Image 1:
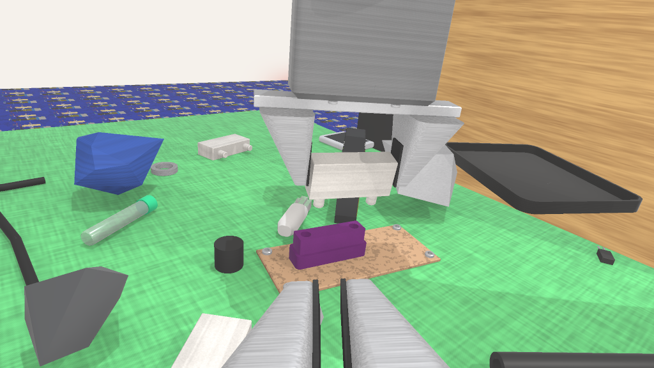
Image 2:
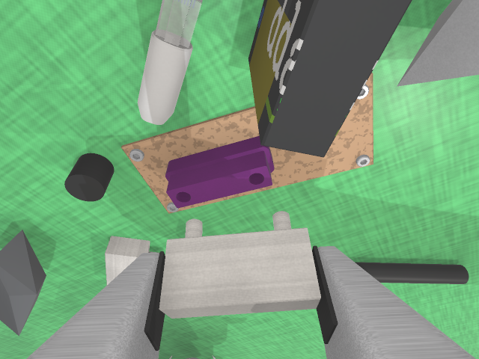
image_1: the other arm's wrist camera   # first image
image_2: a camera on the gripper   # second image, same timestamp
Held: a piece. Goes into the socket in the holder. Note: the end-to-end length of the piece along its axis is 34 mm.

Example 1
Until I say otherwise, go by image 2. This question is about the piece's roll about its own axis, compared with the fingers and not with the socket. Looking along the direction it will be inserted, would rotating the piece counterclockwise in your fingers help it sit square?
No
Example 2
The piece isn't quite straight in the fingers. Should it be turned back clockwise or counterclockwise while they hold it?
It should be turned back clockwise, 5 degrees.
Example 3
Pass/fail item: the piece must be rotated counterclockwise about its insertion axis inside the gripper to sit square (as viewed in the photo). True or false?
False
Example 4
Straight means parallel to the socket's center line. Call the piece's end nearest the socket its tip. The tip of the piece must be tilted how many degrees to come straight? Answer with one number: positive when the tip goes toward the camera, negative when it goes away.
-11°
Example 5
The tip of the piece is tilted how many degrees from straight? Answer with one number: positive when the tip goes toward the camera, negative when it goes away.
+11°
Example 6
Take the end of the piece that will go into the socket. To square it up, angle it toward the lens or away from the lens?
Away from the lens
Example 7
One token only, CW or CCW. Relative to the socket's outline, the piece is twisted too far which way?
CW
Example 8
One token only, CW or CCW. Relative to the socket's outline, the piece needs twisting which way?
CCW
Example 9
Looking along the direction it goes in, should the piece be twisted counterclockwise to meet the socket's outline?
Yes.
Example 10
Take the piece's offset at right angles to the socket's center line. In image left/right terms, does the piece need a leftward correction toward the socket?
Yes
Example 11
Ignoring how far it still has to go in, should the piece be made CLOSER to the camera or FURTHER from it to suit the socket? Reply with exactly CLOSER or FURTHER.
FURTHER
